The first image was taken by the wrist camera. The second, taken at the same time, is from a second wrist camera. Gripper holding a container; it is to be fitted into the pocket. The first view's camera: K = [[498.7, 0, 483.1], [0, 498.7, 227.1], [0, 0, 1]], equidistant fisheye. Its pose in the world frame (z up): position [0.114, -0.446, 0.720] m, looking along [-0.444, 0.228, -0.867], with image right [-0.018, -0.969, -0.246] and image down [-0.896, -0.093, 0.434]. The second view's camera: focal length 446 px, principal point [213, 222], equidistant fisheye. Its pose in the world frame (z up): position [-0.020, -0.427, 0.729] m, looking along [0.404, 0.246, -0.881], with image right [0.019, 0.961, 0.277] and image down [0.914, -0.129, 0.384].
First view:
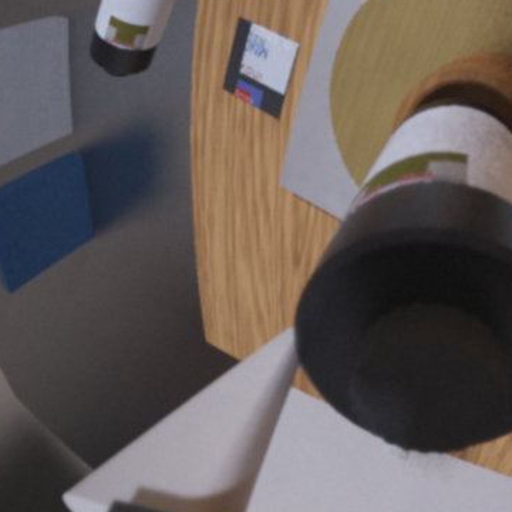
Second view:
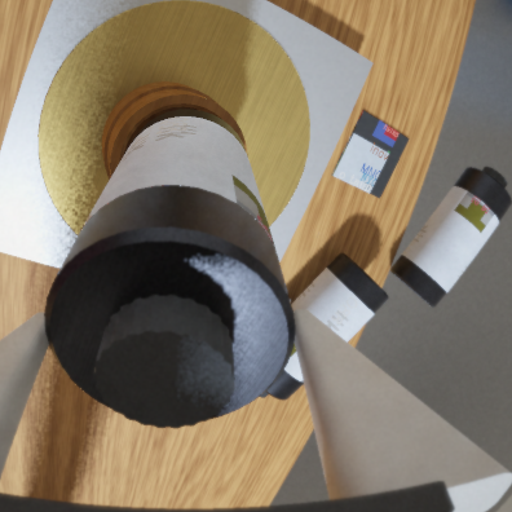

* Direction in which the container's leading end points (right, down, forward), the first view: [-0.02, -0.42, 0.91]
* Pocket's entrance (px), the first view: [464, 147]
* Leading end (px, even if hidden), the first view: [454, 164]
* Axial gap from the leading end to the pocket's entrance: 15.6 mm
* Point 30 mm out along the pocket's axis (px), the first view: [444, 169]
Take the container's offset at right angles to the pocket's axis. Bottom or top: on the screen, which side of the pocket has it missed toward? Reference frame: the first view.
bottom
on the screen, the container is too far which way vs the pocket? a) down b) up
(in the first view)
a
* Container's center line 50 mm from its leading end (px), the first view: [449, 208]
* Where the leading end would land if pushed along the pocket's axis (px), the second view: [180, 159]
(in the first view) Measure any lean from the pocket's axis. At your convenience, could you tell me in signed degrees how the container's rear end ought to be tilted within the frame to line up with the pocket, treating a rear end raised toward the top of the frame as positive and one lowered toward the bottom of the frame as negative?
-1.5°
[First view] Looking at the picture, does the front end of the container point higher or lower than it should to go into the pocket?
lower
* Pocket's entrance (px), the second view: [180, 164]
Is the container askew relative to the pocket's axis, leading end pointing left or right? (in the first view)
Left
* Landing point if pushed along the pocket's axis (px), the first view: [464, 153]
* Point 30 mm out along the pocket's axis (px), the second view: [194, 182]
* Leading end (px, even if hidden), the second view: [187, 167]
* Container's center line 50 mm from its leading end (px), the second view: [182, 208]
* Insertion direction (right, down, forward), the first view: [0.25, -0.43, 0.87]
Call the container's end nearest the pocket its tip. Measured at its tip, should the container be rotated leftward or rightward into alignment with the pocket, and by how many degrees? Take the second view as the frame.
Leftward, 15.2°
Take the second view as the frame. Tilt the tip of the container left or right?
Left
